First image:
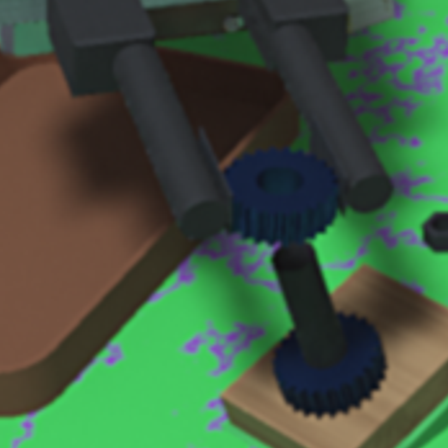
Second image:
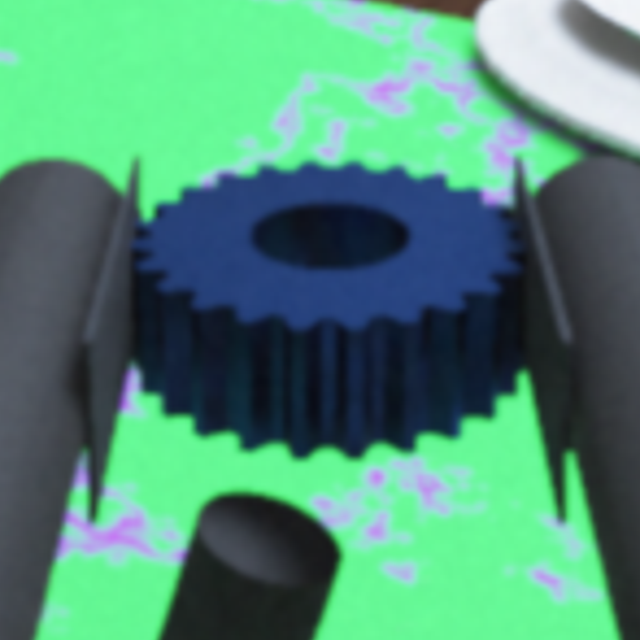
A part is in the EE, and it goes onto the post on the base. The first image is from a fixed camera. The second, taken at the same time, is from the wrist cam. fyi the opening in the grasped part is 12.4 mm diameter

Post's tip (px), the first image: (293, 255)
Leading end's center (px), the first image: (278, 211)
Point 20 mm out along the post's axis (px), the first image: (274, 201)
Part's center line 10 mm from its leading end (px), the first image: (279, 180)
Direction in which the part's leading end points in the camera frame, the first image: [-0.11, 0.87, 0.47]
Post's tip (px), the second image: (270, 536)
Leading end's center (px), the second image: (330, 355)
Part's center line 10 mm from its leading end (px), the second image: (330, 234)
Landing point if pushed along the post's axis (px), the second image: (270, 536)
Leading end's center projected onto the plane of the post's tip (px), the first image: (293, 255)
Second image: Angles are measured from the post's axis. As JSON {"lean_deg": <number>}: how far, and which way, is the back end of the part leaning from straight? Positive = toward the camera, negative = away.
{"lean_deg": 4}
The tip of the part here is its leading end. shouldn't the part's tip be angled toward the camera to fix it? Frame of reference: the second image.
yes
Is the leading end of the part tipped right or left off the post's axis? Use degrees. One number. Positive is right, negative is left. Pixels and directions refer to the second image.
17
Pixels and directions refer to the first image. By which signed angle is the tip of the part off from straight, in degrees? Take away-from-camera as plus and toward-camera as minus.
-3°
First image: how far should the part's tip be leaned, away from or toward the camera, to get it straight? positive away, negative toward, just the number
+3°
